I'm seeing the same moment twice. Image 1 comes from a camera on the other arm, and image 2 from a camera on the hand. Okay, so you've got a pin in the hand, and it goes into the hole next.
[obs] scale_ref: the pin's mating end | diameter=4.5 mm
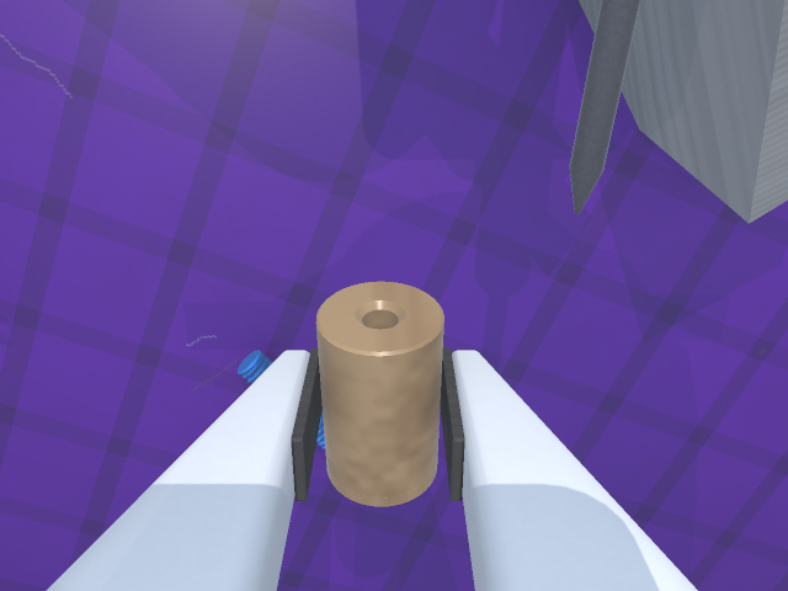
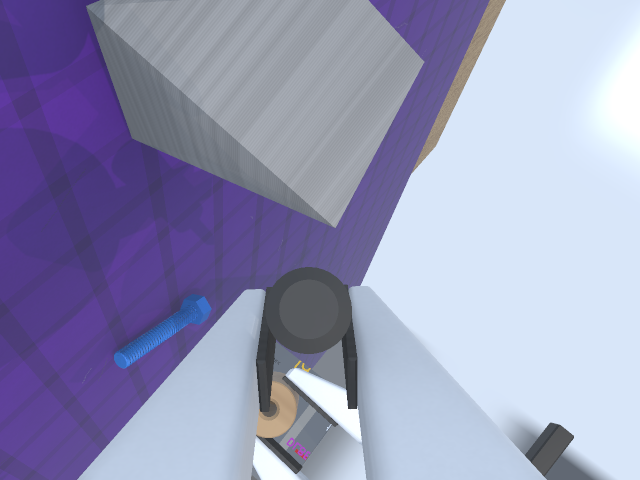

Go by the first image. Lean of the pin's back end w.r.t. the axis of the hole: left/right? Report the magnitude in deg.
right, 2.7 degrees
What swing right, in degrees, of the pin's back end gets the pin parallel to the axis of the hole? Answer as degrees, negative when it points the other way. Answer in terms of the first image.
-2.7
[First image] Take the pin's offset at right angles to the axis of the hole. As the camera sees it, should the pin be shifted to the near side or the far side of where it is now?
the near side
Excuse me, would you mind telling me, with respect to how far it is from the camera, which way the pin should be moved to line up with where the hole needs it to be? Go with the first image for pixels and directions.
Nearer the camera
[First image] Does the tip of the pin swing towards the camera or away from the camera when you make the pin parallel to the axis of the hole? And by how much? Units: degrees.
away, 1.6 degrees
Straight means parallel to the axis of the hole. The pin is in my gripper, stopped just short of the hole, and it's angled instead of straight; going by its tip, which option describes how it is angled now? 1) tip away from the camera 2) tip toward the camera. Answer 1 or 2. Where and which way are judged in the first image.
2
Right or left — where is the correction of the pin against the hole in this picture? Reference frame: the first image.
Left
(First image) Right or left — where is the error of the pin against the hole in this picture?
Right
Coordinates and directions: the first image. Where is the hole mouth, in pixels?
(380, 314)
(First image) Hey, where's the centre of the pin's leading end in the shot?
(576, 213)
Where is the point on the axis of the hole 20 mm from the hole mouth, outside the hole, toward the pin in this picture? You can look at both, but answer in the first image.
(378, 182)
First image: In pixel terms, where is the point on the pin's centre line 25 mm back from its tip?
(615, 27)
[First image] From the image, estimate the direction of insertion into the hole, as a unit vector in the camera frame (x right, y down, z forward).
[0.00, 0.84, 0.55]
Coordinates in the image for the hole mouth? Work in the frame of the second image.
(268, 409)
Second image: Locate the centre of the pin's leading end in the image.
(306, 328)
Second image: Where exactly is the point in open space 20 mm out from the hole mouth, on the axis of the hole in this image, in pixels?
(263, 420)
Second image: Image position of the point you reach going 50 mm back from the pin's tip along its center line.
(307, 322)
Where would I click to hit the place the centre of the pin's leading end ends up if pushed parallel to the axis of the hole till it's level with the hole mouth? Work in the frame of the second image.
(306, 327)
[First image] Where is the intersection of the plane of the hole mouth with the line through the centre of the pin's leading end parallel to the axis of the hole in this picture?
(565, 284)
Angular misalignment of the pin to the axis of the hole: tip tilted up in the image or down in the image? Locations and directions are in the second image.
down
